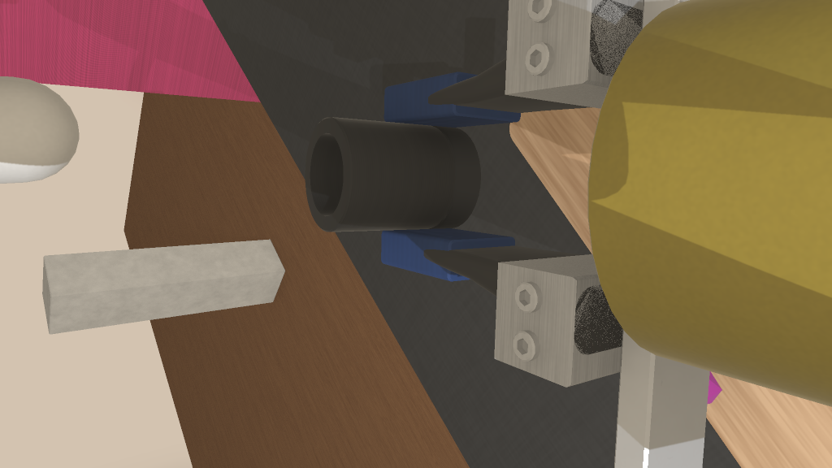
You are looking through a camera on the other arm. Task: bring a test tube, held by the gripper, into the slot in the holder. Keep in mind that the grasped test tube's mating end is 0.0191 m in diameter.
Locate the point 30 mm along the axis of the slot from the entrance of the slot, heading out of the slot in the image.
[193, 171]
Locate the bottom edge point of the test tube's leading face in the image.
[78, 140]
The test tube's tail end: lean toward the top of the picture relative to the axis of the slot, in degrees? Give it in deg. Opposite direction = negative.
-4
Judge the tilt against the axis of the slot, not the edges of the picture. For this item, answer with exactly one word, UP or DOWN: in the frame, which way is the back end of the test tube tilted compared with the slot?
DOWN
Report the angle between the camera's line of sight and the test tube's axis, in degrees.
84 degrees
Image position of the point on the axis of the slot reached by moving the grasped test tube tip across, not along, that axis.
[79, 168]
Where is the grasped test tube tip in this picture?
[77, 130]
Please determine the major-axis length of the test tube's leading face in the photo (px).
20 px
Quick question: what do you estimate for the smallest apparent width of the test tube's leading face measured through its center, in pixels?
2 px
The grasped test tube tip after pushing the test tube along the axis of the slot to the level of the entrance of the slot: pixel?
[322, 144]
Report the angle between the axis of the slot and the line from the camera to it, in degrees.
67 degrees
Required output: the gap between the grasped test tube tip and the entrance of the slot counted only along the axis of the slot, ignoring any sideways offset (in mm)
51 mm
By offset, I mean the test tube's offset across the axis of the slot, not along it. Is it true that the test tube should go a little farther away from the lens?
No
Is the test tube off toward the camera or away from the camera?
away from the camera
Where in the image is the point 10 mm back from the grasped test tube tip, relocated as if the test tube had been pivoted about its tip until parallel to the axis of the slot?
[14, 126]
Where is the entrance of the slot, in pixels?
[325, 174]
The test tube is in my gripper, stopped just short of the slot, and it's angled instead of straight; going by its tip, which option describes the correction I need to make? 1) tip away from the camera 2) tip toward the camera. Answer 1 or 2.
2
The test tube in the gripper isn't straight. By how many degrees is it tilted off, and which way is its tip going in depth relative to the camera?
4°, tip away from the camera
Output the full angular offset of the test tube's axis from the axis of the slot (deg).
6 degrees
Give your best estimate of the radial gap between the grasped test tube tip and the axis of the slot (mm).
8 mm
